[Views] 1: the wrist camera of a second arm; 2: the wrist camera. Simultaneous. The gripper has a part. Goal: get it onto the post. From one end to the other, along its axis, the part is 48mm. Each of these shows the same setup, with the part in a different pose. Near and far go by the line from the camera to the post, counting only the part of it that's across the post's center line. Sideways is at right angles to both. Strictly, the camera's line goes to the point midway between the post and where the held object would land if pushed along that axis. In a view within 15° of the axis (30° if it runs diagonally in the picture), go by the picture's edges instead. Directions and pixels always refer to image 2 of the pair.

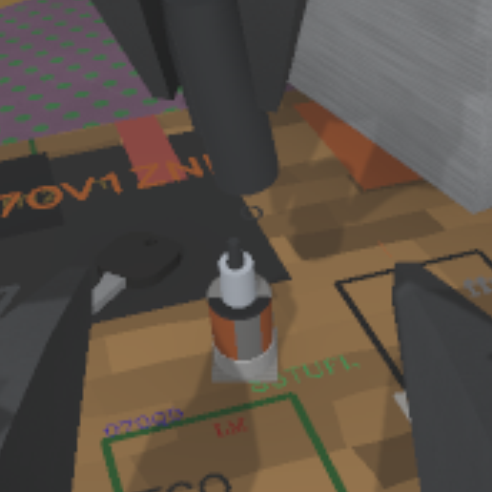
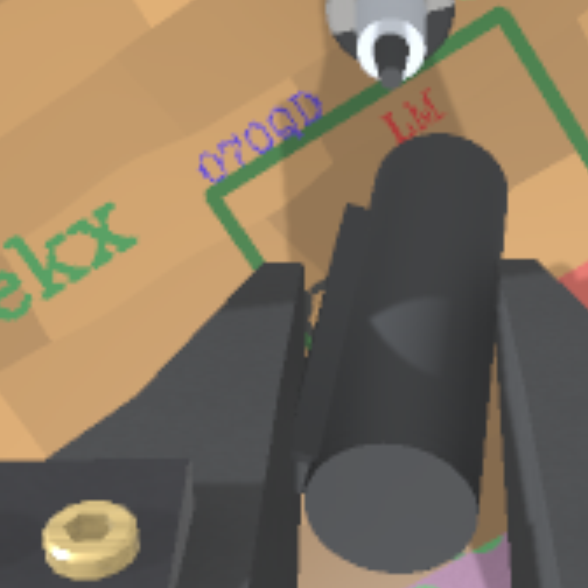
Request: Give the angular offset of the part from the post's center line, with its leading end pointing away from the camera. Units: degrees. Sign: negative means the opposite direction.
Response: -3

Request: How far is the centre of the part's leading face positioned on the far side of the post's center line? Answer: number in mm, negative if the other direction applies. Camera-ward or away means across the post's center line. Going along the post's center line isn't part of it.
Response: 1.5

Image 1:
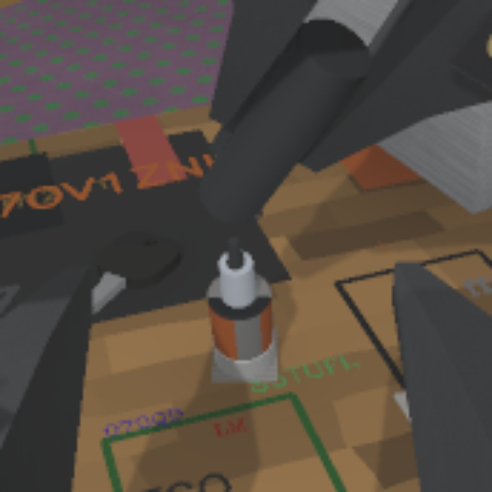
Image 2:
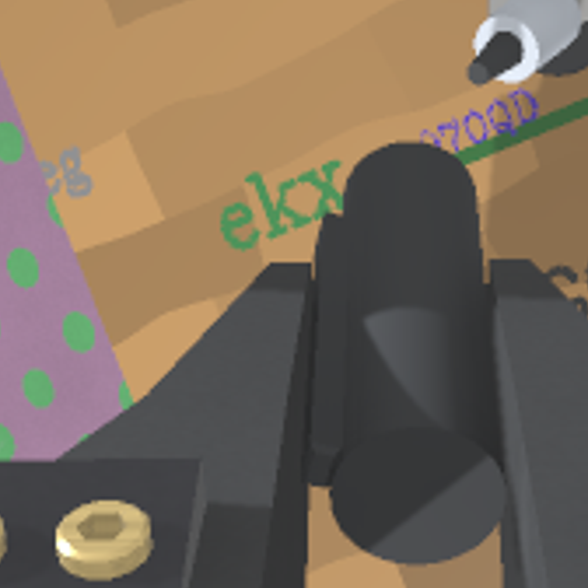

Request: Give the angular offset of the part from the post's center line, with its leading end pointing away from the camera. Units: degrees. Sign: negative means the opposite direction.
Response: 19

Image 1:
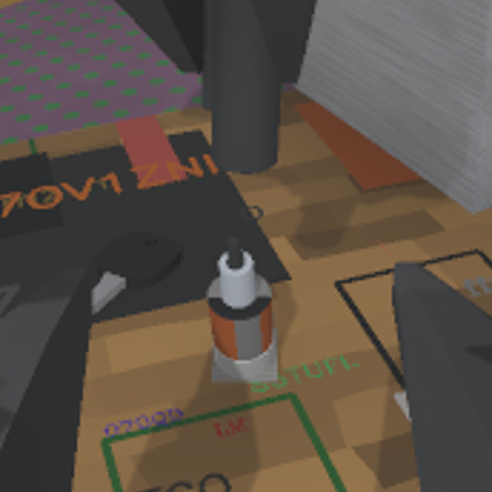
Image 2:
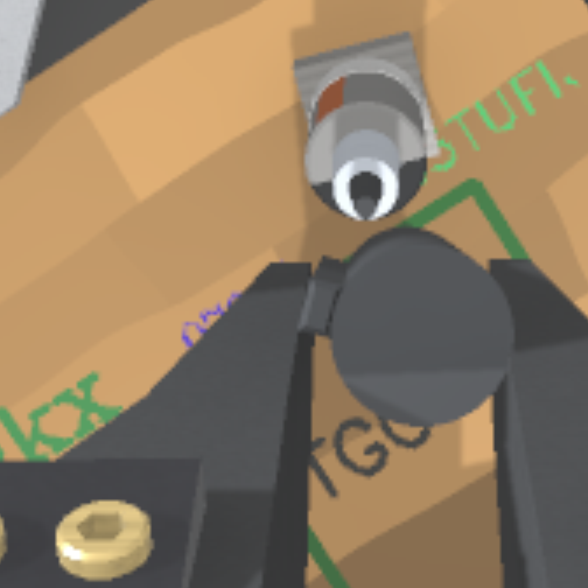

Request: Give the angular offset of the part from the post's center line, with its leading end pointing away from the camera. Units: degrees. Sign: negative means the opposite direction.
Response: 16

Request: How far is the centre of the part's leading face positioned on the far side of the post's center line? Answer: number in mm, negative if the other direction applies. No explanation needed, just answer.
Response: 0.6

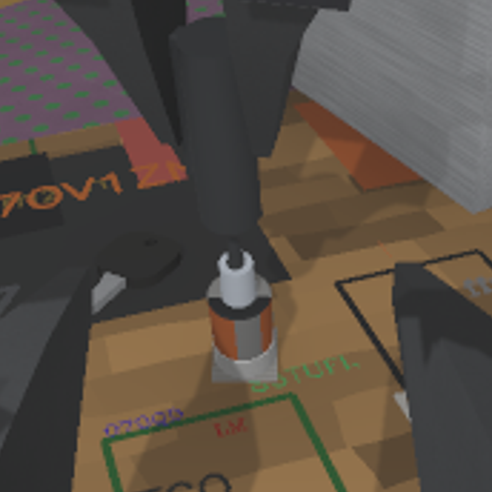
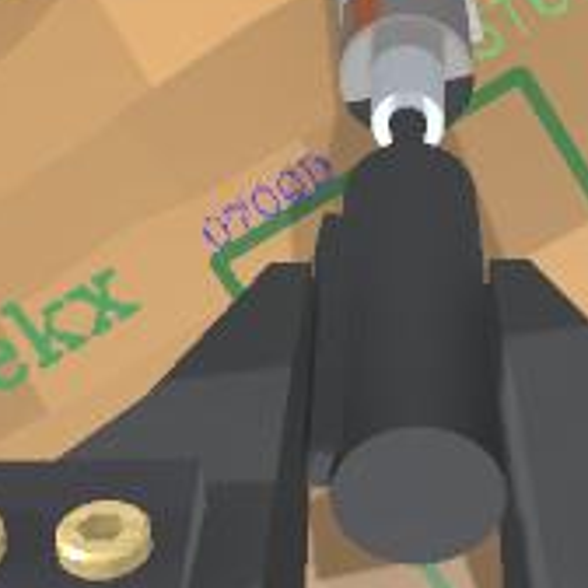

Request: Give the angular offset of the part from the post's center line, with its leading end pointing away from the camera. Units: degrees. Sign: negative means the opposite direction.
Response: 0

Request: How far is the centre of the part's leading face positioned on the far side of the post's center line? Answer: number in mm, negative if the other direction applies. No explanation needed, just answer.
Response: 0.0

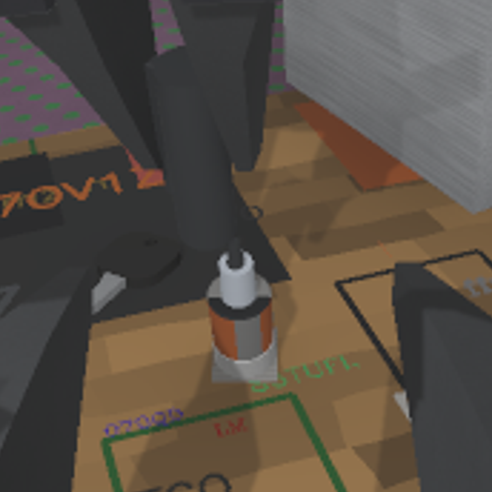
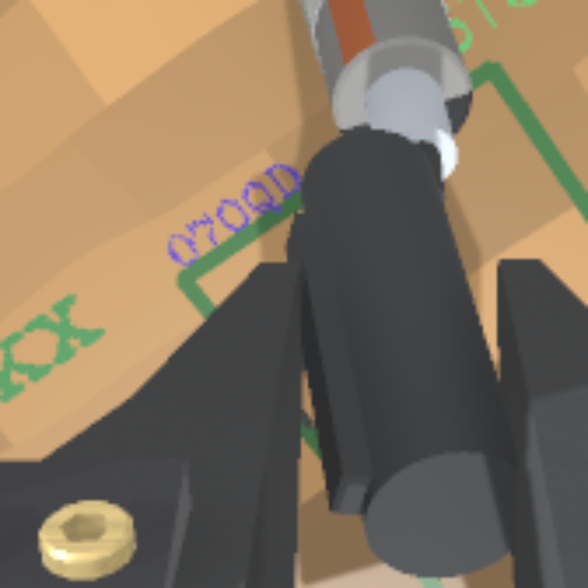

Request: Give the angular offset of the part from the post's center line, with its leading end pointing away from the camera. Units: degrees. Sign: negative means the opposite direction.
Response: 0

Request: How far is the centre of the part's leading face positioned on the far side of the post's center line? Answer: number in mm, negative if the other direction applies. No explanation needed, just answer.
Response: -3.7

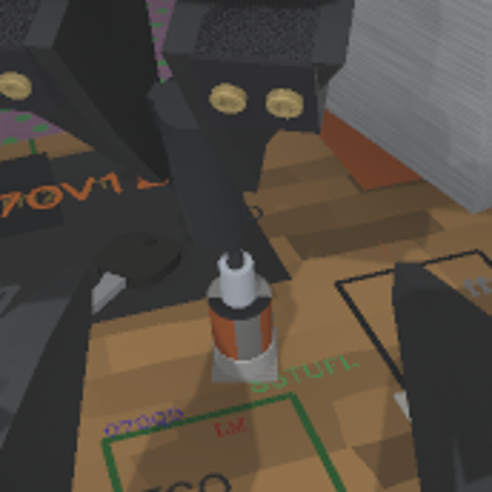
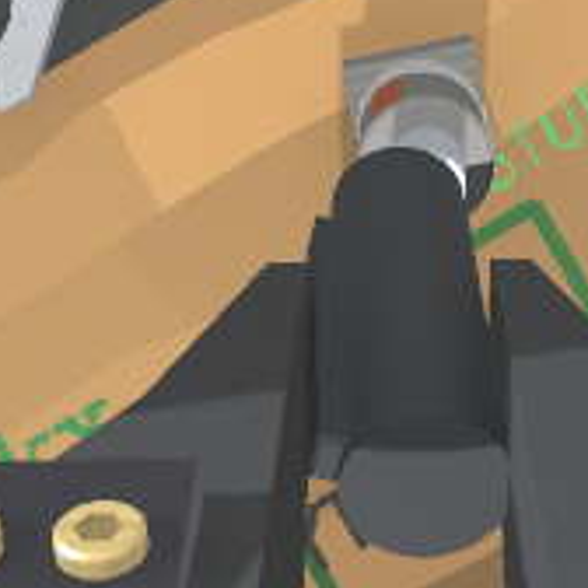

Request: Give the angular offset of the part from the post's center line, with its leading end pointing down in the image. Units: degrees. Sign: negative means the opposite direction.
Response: -13

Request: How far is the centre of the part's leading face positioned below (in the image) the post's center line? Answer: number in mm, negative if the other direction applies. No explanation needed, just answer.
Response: -0.9
